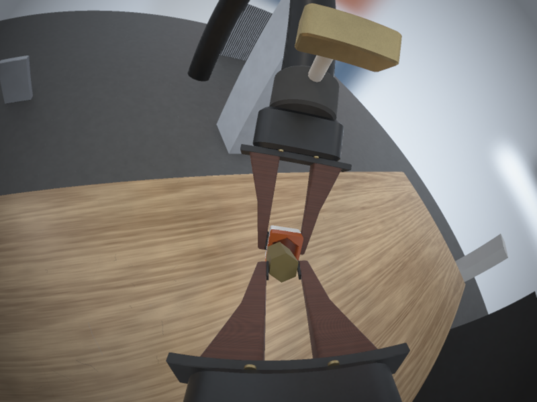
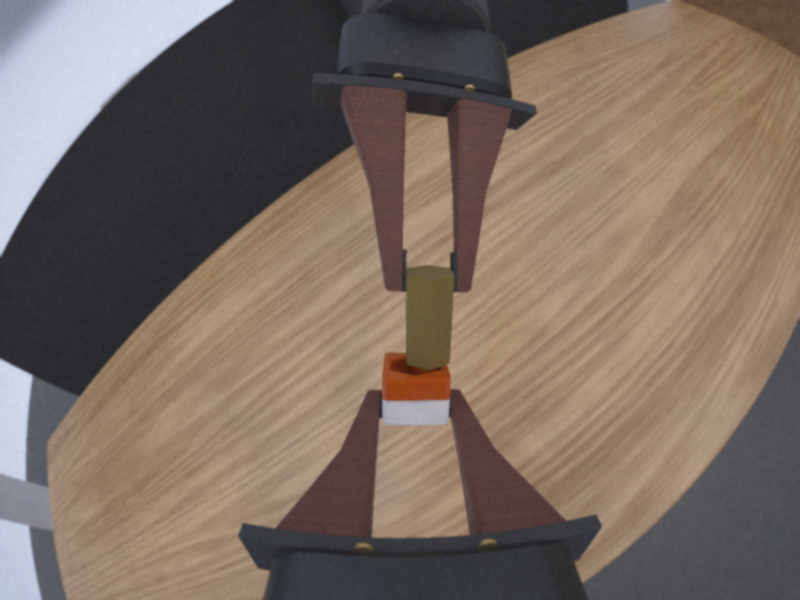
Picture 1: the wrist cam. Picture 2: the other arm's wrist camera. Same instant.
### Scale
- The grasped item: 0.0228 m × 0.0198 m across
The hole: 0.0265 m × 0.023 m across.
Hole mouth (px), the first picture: (284, 252)
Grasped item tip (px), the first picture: (277, 254)
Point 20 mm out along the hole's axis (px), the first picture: (286, 261)
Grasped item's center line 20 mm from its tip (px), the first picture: (280, 260)
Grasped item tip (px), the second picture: (427, 357)
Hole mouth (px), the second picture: (415, 364)
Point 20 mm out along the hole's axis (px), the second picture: (415, 322)
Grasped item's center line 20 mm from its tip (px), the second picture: (428, 318)
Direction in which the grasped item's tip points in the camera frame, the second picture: [0.01, 0.94, 0.34]
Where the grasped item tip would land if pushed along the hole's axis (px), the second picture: (427, 362)
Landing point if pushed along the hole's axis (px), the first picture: (277, 253)

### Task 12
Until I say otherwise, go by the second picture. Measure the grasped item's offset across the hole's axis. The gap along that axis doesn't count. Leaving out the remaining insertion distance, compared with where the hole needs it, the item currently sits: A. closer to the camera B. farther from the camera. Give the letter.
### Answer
B

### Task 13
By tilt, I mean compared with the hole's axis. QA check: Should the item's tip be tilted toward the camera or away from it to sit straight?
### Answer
The tip should be tilted 10° toward the camera.

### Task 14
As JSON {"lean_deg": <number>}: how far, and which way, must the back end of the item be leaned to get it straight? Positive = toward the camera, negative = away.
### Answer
{"lean_deg": -10}

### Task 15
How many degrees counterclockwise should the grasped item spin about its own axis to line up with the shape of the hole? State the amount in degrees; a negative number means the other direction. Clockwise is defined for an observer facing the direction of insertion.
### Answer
-1

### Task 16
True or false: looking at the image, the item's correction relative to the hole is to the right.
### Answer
False

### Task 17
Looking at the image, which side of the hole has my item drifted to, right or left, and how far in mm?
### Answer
Right, 5.6 mm
